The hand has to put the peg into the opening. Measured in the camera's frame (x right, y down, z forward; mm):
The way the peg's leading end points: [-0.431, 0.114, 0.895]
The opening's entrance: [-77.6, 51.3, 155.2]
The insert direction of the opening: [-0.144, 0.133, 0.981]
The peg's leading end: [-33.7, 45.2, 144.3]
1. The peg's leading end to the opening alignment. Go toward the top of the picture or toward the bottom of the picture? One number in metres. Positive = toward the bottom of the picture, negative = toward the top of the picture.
0.0046
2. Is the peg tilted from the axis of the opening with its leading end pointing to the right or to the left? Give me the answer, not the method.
Left
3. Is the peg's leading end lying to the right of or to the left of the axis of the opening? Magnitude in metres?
Right, 0.0417 m
